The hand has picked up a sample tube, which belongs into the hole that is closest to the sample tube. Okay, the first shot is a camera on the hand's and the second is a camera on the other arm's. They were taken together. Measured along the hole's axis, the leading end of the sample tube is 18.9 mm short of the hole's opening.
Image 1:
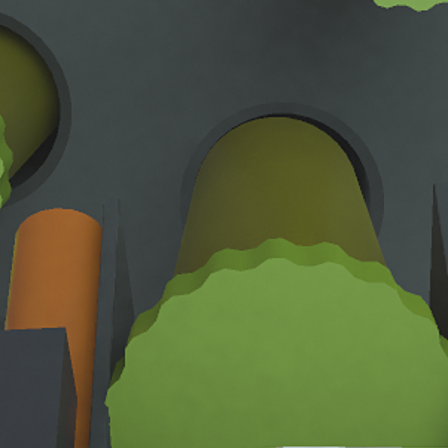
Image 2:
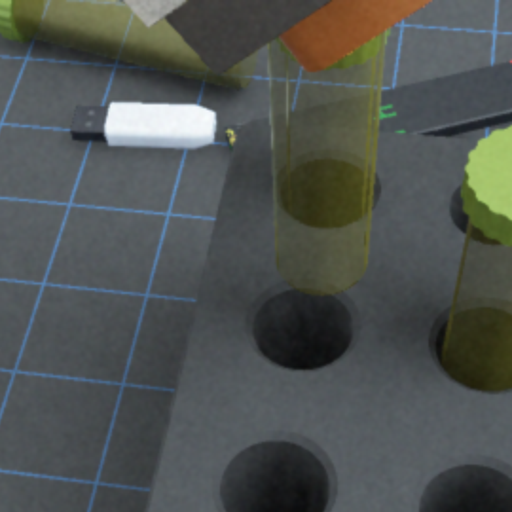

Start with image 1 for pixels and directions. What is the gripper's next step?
Move the sample tube 3.9 mm down in the image. Then slide it straight in.
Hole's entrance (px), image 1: (281, 204)
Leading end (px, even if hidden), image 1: (276, 198)
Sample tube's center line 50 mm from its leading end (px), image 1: (281, 295)
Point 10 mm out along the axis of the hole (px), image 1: (282, 218)
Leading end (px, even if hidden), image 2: (321, 262)
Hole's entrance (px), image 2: (303, 323)
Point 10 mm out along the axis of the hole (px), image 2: (303, 295)
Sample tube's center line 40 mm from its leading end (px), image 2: (325, 107)
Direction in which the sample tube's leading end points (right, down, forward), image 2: [0.04, 0.48, 0.87]
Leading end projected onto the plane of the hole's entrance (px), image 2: (320, 318)
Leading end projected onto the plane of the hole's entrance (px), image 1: (275, 172)
